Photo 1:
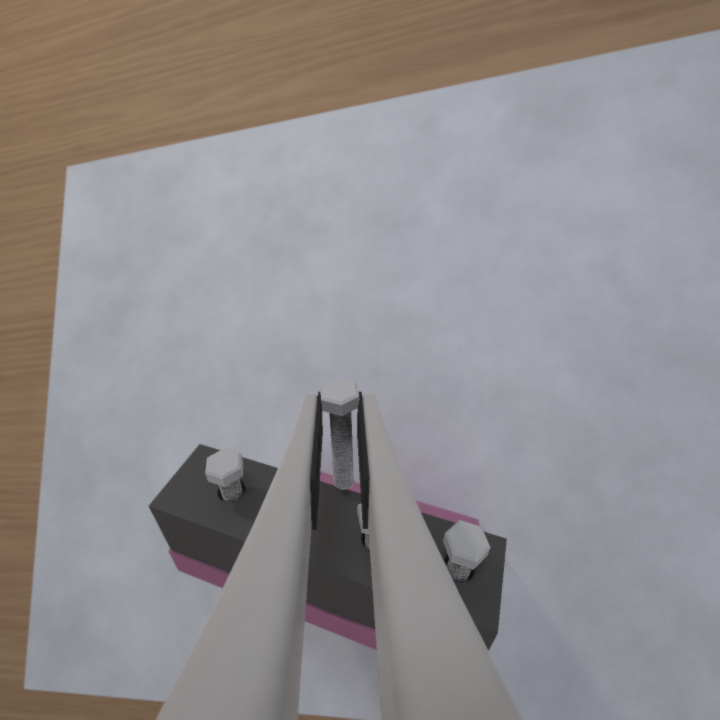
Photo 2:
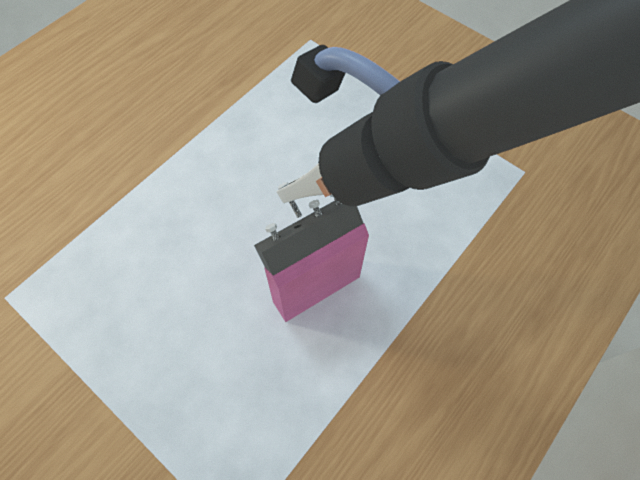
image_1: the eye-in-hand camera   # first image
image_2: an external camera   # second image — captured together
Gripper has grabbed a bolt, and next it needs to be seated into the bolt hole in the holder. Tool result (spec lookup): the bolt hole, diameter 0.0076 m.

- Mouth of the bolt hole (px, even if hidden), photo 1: (300, 513)
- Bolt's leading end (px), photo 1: (343, 482)
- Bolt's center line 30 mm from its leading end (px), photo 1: (339, 402)
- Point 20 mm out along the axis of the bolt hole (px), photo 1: (294, 468)
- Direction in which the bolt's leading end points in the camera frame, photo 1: [0.01, 0.83, 0.55]
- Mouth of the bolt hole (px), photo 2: (297, 226)
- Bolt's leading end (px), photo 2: (299, 216)
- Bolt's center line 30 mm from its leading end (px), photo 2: (284, 188)
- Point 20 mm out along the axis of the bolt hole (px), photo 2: (289, 207)
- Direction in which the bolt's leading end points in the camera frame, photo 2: [0.44, 0.83, 0.35]
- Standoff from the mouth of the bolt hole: 2 mm
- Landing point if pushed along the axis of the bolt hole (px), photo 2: (300, 218)
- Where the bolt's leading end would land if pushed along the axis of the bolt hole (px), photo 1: (343, 487)
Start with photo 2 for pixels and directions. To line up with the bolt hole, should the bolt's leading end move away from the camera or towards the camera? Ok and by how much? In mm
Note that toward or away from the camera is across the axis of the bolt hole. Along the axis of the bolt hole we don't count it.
Towards, 14 mm
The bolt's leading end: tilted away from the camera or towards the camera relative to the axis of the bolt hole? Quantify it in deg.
Towards, 3°
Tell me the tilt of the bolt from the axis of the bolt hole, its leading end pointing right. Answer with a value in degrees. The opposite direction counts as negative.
4
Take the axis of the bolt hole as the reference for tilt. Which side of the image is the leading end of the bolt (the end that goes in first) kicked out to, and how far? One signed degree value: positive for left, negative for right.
-4°
